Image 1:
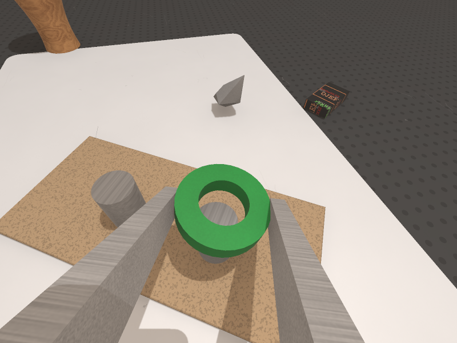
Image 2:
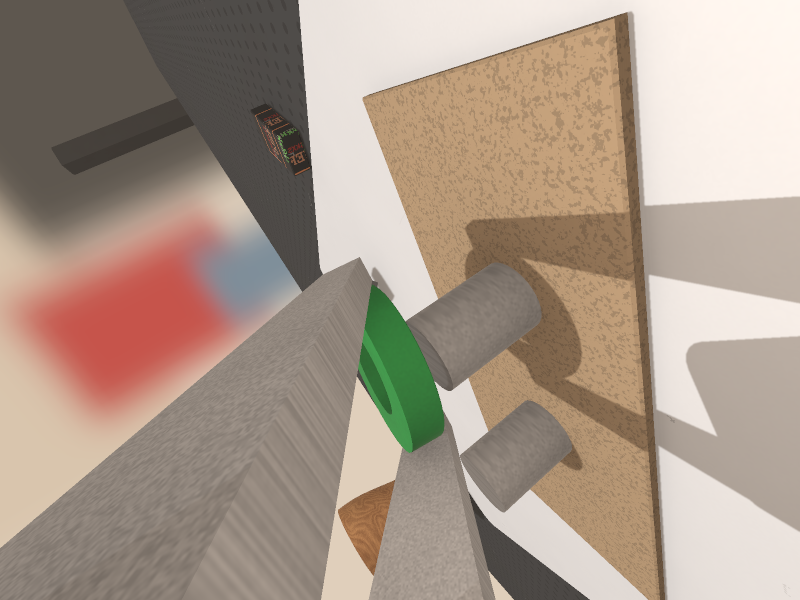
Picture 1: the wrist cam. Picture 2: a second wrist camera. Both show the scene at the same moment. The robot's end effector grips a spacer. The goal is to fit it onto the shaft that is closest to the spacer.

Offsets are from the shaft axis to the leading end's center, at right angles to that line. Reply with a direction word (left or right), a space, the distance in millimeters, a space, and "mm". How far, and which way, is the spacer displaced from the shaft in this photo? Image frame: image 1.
right 2.7 mm

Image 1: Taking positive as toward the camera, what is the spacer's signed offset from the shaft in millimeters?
-2.7 mm

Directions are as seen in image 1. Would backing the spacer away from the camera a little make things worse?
Yes

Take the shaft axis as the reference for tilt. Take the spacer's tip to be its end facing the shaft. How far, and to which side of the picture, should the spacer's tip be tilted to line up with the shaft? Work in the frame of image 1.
9° to the right

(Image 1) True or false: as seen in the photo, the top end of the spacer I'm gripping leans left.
False

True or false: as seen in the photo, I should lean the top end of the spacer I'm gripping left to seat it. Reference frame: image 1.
True
